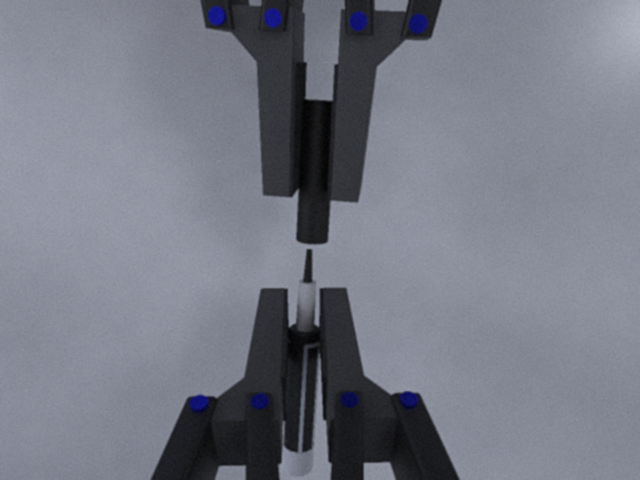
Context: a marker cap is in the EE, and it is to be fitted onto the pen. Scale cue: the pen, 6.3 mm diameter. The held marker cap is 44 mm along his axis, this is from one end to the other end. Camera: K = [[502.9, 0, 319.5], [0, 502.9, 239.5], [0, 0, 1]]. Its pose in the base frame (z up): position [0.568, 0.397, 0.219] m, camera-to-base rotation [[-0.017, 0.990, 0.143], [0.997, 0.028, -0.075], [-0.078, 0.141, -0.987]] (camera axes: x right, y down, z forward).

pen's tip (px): (309, 249)
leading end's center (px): (312, 240)
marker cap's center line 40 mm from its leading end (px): (319, 113)
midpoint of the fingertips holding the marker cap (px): (314, 191)
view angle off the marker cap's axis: 76 degrees
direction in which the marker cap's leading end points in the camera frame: [-0.06, 0.97, 0.23]
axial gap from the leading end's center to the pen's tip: 2 mm
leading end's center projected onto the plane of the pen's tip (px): (311, 248)
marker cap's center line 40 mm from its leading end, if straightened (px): (319, 113)
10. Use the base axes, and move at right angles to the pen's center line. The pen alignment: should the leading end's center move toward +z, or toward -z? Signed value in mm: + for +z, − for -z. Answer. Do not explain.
+2
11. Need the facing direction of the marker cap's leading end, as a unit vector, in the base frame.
[0.99, -0.05, -0.09]
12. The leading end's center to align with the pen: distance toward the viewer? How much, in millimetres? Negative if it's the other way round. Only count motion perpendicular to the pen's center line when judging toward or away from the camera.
+2
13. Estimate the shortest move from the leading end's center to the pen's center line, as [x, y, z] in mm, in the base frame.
[0.1, -0.5, 2.0]
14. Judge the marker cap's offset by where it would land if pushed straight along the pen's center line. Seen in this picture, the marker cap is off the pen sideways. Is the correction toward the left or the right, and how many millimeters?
Toward the left, 1 mm
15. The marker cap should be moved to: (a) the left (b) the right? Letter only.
a
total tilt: 0 degrees
